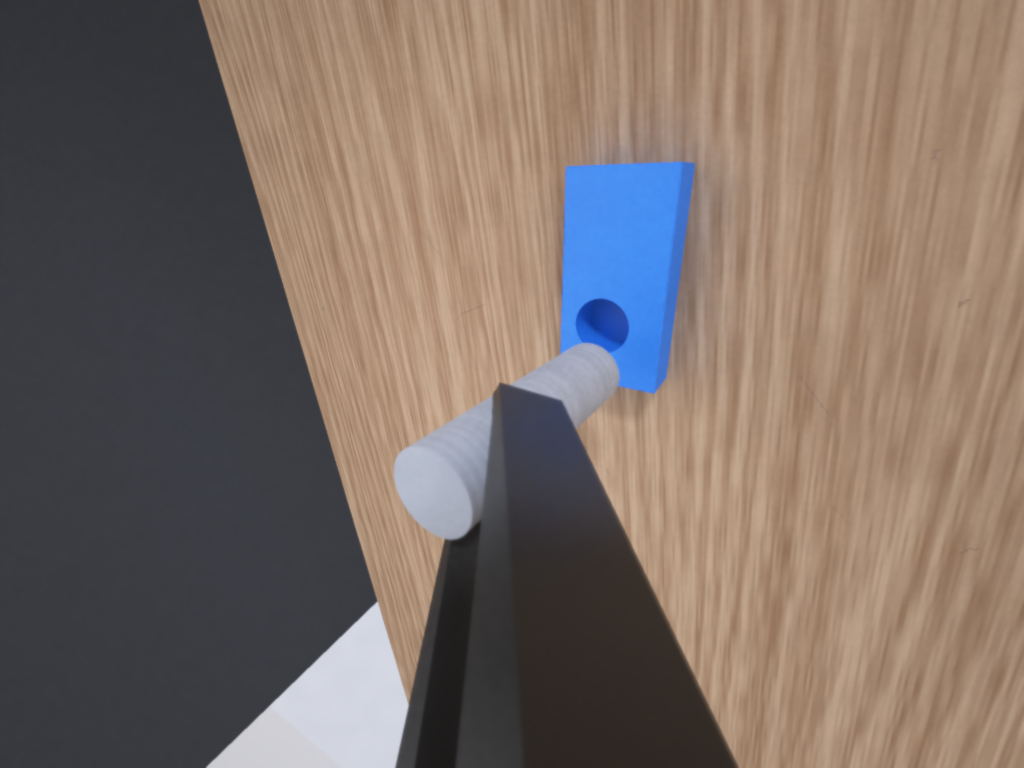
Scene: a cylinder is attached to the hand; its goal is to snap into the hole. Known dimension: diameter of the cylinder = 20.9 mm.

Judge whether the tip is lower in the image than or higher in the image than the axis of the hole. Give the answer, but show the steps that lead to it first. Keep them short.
Tip at [589, 373], hole at [601, 326]
Gap along the axis ≈ 26.5 mm
Pushed straight in, it lands at [616, 349]
Its miss has a component of 20.1 px toward the bottom of the picture
Scale that way ≈ 2.52 px/mm
Offset = 20.1 / 2.52 = 8.0 mm
Answer: lower

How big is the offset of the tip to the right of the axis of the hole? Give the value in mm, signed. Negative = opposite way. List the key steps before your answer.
Tip at [589, 373], hole at [601, 326]
Gap along the axis ≈ 26.5 mm
Pushed straight in, it lands at [616, 349]
Its miss has a component of 17.5 px right
Scale that way ≈ 2.57 px/mm
Offset = 17.5 / 2.57 = 6.8 mm
Answer: 6.8

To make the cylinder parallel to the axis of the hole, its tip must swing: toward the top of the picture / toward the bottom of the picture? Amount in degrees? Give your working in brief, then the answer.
Tip at [589, 373]
50 mm back along its center line: [505, 436]
If it were straight, that would be at [509, 442]
The difference has a component of 4.1 px toward the top of the picture
At about 3.45 px/mm, that's 4.1 / 3.45 = 1.2 mm
Its tail end leans asin(1.2 / 50) = 1° that way, so its tip points toward the bottom of the picture
Answer: up, 1°

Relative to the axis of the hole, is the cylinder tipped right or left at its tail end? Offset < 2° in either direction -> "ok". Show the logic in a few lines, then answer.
Tip at [589, 373]
50 mm back along its center line: [505, 436]
If it were straight, that would be at [509, 442]
The difference has a component of 4.2 px left
At about 3.61 px/mm, that's 4.2 / 3.61 = 1.2 mm
Its tail end leans asin(1.2 / 50) = 1° that way, so its tip points right
Answer: ok

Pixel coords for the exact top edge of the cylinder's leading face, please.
[591, 343]

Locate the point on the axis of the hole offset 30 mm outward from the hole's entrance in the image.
[567, 350]

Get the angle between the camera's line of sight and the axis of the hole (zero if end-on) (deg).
26°
